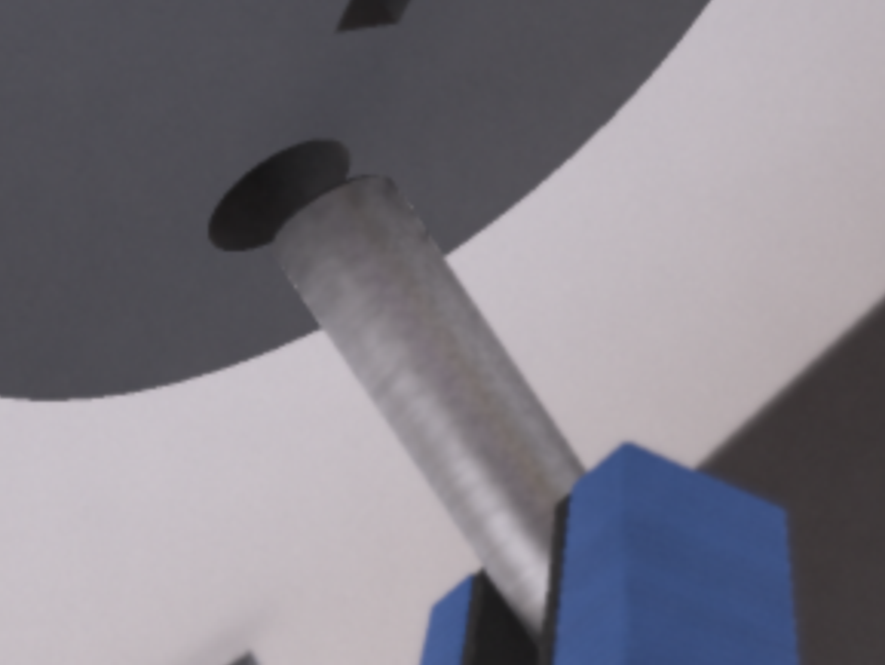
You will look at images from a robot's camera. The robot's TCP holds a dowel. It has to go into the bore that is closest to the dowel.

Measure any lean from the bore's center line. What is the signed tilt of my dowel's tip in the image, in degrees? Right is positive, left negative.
4°

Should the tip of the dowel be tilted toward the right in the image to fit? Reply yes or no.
no

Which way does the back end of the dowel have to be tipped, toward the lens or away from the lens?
Toward the lens

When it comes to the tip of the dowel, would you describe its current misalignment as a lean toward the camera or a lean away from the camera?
Toward

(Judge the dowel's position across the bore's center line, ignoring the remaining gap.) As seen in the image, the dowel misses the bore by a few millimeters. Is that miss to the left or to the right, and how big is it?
To the right, 1.6 mm

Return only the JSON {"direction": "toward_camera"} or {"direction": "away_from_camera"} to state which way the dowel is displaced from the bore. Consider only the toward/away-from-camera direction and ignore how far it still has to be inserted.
{"direction": "toward_camera"}

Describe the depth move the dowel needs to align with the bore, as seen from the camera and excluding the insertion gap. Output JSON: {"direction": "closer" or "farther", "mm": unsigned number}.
{"direction": "farther", "mm": 1.7}
